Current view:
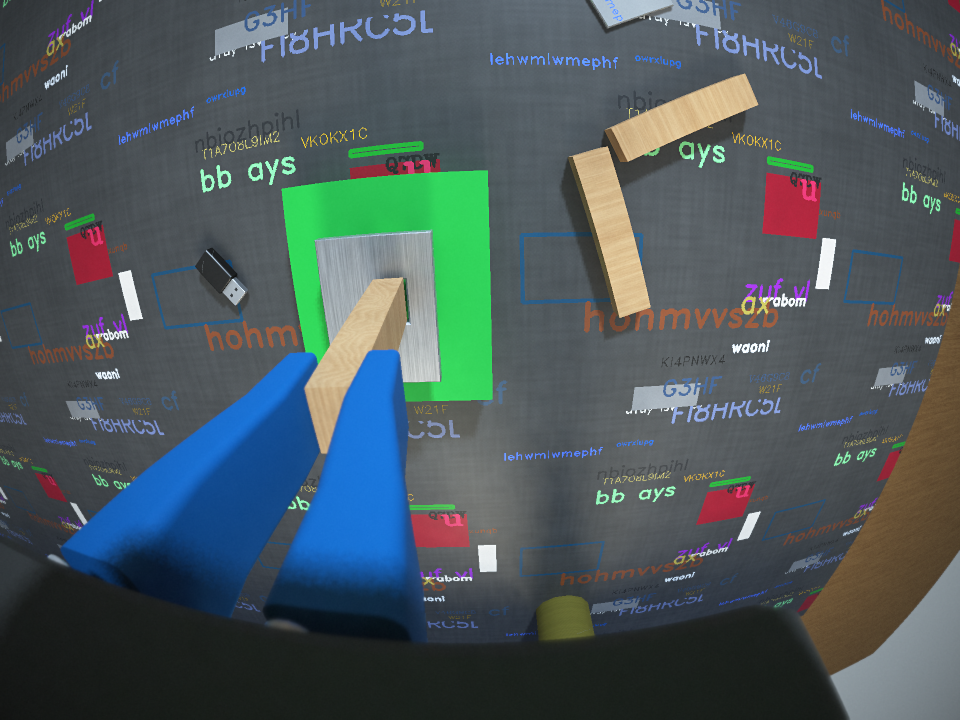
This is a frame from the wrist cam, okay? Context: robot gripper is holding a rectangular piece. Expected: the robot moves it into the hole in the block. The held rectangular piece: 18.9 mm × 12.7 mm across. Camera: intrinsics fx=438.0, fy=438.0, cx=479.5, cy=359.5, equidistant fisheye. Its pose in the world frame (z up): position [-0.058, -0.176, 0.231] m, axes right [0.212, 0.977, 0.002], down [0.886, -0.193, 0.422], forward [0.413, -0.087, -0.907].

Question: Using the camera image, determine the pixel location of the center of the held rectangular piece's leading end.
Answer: (390, 300)
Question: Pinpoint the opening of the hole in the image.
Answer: (391, 302)
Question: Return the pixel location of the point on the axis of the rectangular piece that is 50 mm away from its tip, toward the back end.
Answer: (367, 350)
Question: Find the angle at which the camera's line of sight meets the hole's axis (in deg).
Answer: 21°
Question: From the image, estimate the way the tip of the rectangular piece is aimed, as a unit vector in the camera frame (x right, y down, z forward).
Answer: [-0.04, -0.44, 0.90]
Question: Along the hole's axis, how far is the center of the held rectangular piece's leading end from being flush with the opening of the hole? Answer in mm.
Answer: 4 mm
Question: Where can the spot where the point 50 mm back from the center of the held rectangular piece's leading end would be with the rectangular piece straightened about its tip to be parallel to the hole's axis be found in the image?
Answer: (360, 347)
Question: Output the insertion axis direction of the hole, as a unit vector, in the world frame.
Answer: [0.00, 0.00, -1.00]
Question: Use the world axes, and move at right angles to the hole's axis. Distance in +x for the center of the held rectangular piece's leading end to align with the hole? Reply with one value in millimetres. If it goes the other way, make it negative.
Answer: 2
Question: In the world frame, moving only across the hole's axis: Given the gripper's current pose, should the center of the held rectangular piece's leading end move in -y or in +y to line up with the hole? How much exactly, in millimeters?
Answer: -y, 1 mm
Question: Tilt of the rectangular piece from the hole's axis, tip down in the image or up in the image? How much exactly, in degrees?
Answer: Up, 1°
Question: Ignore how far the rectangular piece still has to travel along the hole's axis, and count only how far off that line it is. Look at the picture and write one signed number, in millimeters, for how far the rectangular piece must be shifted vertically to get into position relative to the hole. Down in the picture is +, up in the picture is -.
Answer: +2 mm
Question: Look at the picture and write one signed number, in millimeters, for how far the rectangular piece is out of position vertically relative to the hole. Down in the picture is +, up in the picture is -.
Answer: -2 mm
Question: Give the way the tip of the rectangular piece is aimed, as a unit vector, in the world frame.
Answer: [-0.03, -0.04, -1.00]
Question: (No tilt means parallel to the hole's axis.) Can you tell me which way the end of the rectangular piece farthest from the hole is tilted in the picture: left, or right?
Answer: Right
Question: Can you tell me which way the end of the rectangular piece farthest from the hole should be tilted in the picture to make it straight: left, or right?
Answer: Left
